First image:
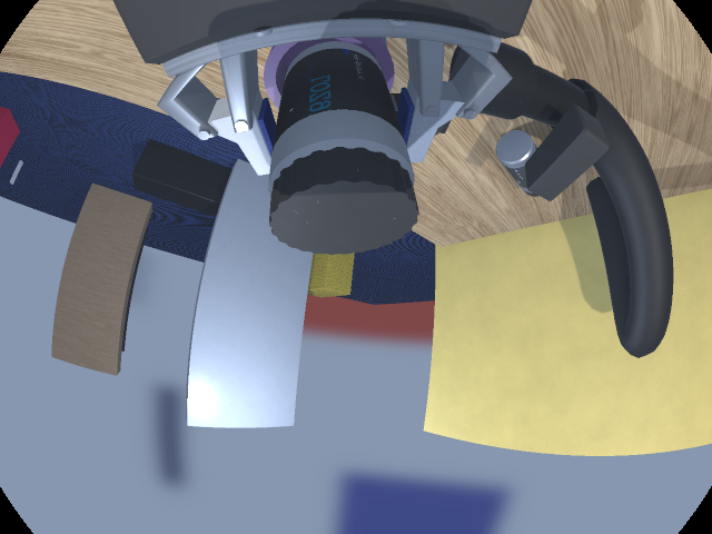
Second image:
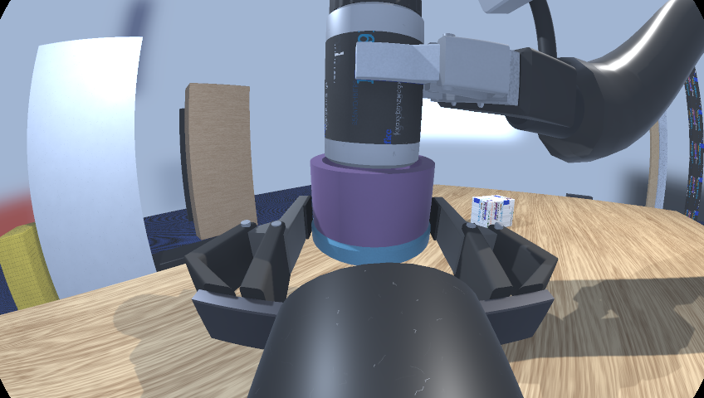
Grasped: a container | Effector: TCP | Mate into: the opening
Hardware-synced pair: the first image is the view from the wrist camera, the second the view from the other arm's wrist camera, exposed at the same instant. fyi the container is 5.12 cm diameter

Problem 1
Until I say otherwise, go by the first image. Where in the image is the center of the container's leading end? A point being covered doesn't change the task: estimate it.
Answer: [334, 81]

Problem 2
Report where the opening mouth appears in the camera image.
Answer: [328, 79]

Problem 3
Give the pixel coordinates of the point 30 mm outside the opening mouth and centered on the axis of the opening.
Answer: [328, 112]

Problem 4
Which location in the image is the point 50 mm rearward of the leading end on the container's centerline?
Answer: [338, 141]

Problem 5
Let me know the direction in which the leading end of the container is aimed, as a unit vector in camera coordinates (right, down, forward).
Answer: [-0.09, -0.95, 0.31]

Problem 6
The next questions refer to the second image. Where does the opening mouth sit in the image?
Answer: [372, 158]

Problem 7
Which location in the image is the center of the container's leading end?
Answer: [371, 157]

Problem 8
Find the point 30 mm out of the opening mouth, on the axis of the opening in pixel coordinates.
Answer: [373, 105]

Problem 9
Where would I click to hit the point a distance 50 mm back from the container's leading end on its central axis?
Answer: [374, 66]

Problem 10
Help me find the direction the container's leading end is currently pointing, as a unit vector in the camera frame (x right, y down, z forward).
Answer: [-0.02, 0.93, 0.37]

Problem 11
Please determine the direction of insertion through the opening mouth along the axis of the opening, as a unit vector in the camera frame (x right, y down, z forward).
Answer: [0.00, 0.94, 0.35]

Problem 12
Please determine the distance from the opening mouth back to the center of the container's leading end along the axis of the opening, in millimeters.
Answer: 0.9 mm

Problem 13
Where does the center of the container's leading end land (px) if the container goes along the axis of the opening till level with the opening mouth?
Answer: [371, 159]

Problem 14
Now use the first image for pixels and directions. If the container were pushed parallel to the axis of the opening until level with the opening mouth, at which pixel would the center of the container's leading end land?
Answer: [334, 80]

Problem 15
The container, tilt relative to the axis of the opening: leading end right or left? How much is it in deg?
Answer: Left, 1°

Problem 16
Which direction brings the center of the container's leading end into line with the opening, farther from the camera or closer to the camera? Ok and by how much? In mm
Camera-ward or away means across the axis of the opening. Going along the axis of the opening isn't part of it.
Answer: Closer, 0.8 mm

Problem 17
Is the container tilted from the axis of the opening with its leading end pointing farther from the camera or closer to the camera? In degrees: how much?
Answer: Farther, 1°

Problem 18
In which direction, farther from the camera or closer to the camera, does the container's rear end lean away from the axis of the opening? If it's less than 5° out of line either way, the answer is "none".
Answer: none
